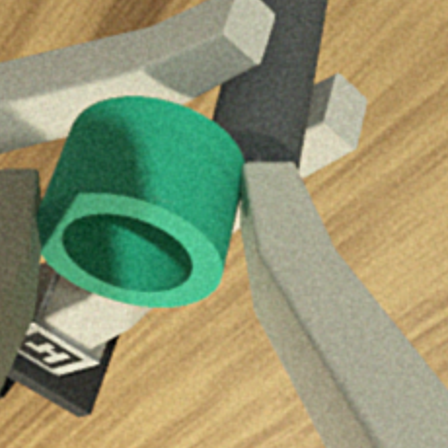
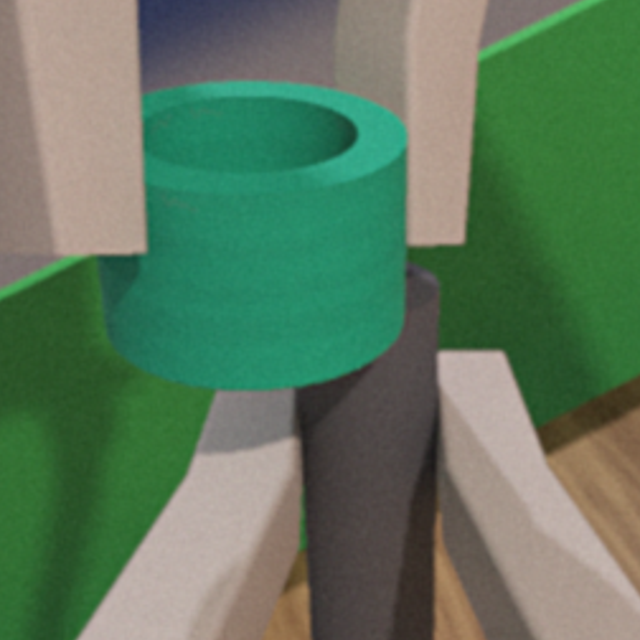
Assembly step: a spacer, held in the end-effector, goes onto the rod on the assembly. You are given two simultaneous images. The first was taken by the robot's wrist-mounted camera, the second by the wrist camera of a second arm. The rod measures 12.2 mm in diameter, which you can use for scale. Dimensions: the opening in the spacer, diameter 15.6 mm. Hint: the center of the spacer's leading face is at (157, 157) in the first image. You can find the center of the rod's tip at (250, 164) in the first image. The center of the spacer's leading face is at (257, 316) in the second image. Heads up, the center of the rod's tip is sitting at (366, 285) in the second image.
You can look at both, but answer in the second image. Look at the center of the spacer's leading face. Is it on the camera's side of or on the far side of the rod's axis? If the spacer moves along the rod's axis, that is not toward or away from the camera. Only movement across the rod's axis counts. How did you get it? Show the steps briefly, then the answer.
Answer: The second image: leading end at (257, 316), rod at (366, 285)
The first image: leading end at (157, 157), rod at (250, 164)
Let g be the gap along the axis, d the offset away from the second image's camera, and s the offset to the right in the second image
s ≈ -8.8 mm
In the second image it looks -2.3 mm out along the axis: 0.91 g + 0.41 d + 0.02 s = -2.3
In the first image it looks 1.6 mm out along the axis: 0.75 g - 0.54 d + 0.38 s = 1.6
Solving: g = 1.1 mm, d = -7.6 mm
So: Camera's side
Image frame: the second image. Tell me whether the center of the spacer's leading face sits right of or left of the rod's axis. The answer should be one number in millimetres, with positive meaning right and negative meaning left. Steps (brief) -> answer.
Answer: Leading end at (257, 316), rod at (366, 285)
Gap along the axis ≈ 1.1 mm
Pushed straight on, it lands at (258, 329)
Its miss has a component of 109.6 px left
Scale that way ≈ 12.5 px/mm
Offset = 109.6 / 12.5 = 8.8 mm
So: -8.8
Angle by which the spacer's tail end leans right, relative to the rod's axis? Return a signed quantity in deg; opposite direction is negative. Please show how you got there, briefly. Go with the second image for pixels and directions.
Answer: Leading end at (257, 316)
10 mm back along its center line: (251, 195)
If it were straight, that would be at (249, 193)
The difference has a component of 2.4 px right
At about 13.86 px/mm, that's 2.4 / 13.86 = 0.2 mm
Its tail end leans asin(0.2 / 10) = 1° that way, so its leading end points left
So: 1
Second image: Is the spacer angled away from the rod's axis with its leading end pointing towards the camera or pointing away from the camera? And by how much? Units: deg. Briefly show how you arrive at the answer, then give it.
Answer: Leading end at (257, 316)
10 mm back along its center line: (251, 195)
If it were straight, that would be at (249, 193)
The difference has a component of 2.2 px towards the camera
At about 4.79 px/mm, that's 2.2 / 4.79 = 0.5 mm
Its tail end leans asin(0.5 / 10) = 3° that way, so its leading end points away from the camera
So: Away, 3 degrees
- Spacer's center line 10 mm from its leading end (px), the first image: (137, 221)
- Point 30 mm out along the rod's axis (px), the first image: (204, 375)
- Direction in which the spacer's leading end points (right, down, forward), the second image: [-0.05, 0.85, 0.52]
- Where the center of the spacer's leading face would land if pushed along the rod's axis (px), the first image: (159, 151)
